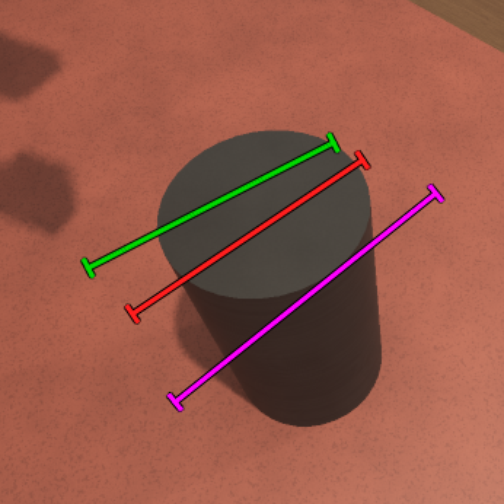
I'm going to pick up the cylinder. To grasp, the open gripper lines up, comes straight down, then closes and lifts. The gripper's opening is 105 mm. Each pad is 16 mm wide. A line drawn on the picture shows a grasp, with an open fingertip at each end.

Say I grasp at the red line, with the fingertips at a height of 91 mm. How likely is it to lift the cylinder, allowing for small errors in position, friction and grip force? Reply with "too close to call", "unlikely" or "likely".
likely
